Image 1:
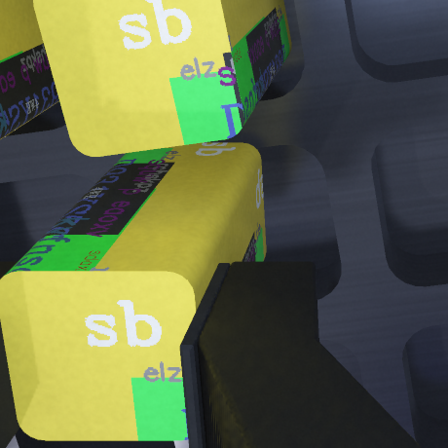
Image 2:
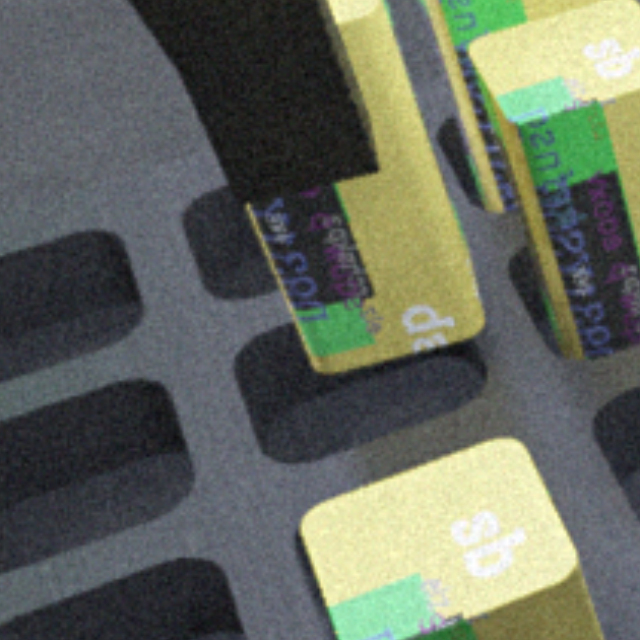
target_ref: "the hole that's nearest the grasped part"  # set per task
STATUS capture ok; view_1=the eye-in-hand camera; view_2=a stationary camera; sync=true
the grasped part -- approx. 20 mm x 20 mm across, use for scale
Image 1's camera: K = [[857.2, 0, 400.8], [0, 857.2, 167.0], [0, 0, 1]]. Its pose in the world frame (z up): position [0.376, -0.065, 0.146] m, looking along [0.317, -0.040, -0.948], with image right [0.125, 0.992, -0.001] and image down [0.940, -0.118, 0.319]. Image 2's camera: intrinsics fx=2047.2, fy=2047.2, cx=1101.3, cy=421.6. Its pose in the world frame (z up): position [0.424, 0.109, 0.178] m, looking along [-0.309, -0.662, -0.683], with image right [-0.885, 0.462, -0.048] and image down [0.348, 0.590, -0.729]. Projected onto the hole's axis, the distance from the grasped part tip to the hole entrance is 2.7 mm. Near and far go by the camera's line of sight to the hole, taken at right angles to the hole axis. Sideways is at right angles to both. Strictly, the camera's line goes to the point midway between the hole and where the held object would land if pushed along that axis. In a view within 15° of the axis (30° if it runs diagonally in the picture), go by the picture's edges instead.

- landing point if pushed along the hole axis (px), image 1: [201, 199]
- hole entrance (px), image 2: [359, 369]
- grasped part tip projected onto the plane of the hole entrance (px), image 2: [399, 321]
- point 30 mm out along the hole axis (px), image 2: [277, 162]
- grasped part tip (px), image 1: [198, 205]
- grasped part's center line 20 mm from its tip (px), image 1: [163, 261]
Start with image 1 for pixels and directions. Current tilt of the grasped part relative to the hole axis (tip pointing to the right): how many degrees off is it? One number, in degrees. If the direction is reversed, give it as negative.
0
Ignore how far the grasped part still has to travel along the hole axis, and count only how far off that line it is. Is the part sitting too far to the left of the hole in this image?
Yes
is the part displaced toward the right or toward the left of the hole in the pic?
toward the left
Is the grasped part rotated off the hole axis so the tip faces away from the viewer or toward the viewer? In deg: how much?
0°
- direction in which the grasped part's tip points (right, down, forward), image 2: [0.05, 0.73, 0.68]
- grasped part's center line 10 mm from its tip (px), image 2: [368, 239]
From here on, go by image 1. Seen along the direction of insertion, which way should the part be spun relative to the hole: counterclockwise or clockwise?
It should be spun counterclockwise.
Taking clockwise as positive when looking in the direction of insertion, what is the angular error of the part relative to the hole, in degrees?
8°
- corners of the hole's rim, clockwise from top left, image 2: [223, 345], [440, 271], [500, 394], [269, 478]
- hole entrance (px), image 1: [249, 231]
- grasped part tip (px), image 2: [392, 305]
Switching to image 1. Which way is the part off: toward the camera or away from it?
Toward the camera, 1.3 mm.
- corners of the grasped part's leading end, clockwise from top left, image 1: [125, 142], [260, 142], [267, 265], [138, 265]
